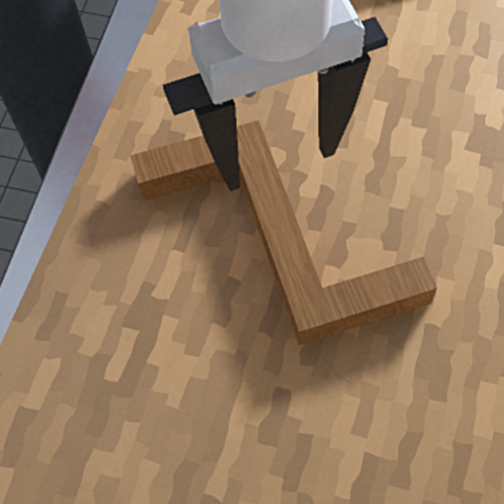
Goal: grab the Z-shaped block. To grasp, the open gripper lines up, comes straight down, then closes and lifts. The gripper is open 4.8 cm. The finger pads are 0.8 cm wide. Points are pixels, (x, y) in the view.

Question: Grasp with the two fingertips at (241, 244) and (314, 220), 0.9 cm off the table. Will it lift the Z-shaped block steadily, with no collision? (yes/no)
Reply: yes
